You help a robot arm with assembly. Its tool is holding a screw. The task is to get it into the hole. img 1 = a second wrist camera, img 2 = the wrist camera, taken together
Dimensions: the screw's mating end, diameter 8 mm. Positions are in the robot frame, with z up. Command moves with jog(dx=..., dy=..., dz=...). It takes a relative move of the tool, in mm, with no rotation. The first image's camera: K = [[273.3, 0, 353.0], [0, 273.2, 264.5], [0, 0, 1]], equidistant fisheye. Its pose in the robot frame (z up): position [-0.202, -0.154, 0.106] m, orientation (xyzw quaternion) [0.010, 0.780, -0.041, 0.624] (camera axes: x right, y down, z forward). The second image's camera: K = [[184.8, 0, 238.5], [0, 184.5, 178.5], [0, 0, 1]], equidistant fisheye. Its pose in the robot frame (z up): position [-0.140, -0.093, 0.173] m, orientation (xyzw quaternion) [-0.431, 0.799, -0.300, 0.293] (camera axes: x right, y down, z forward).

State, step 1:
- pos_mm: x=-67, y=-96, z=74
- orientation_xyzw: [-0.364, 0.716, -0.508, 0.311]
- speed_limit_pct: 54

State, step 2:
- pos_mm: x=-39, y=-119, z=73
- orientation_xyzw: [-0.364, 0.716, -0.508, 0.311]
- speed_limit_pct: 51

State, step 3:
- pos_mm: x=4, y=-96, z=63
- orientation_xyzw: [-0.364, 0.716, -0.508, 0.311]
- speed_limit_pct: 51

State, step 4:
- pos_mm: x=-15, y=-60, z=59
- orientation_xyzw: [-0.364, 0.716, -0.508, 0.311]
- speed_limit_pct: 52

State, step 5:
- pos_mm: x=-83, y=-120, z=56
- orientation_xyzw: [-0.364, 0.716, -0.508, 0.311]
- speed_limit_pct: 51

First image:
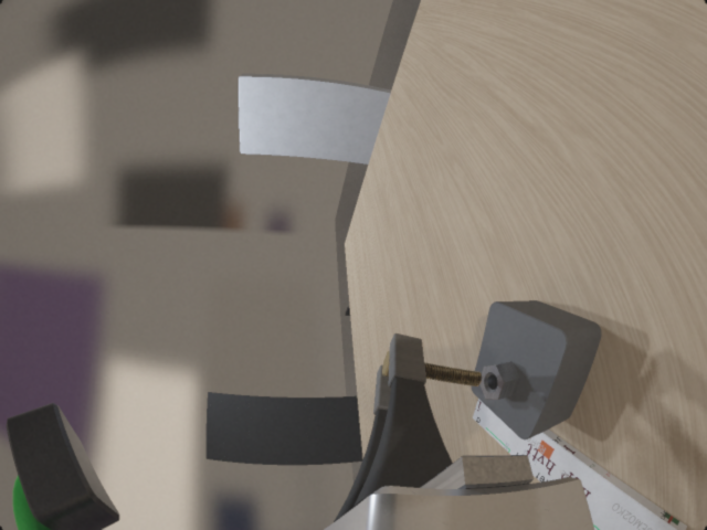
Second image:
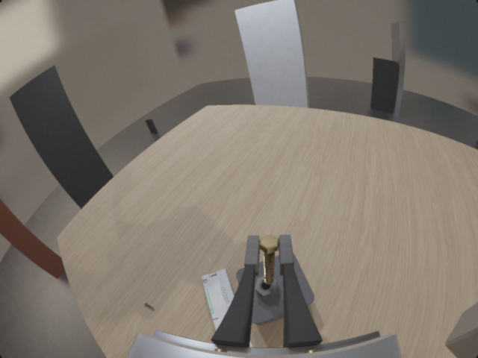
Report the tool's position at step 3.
x=4, y=-96, z=63

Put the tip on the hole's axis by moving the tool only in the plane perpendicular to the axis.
jog(dx=1, dy=4, dz=0)

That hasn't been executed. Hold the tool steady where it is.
jog(dx=0, dy=0, dz=0)
